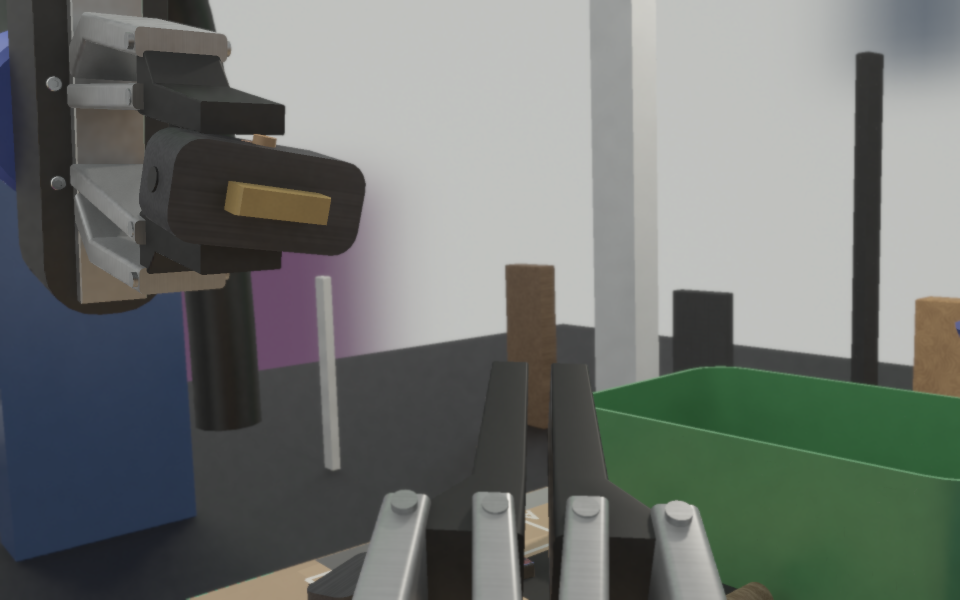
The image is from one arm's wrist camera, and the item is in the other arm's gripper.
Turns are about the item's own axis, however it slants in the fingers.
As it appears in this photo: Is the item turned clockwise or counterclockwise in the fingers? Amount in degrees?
Clockwise, 8°
